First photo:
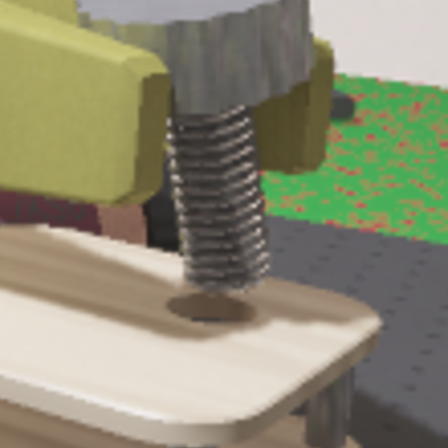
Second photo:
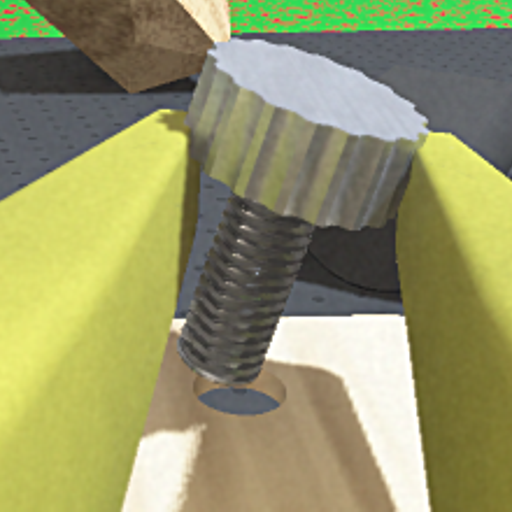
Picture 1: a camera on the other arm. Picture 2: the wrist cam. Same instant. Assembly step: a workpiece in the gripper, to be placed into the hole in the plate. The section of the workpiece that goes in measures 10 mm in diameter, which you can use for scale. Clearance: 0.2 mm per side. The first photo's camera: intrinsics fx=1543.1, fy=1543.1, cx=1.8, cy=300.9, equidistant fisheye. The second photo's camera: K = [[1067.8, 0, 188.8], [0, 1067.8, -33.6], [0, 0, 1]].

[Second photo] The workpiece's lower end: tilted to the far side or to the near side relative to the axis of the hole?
far side
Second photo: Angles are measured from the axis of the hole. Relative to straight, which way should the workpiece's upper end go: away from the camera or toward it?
Its upper end should go away from the camera.
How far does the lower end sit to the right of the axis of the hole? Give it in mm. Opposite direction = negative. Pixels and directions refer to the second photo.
-2.7
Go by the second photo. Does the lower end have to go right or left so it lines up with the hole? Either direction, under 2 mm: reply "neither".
right
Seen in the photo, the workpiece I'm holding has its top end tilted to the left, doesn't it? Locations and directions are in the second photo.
No
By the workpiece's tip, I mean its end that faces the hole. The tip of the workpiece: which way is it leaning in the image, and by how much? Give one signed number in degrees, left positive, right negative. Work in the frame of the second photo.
15°
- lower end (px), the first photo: (228, 275)
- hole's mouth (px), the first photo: (212, 308)
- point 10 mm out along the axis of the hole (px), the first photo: (221, 221)
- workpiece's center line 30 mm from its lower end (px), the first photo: (194, 18)
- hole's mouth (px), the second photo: (239, 388)
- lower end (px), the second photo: (217, 359)
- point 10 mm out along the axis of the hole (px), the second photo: (244, 303)
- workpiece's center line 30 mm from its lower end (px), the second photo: (307, 115)
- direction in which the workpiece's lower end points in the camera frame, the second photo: [-0.31, 0.93, 0.21]
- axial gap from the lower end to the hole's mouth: 3.4 mm
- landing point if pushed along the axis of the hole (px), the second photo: (215, 387)
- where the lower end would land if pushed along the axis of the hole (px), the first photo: (225, 303)
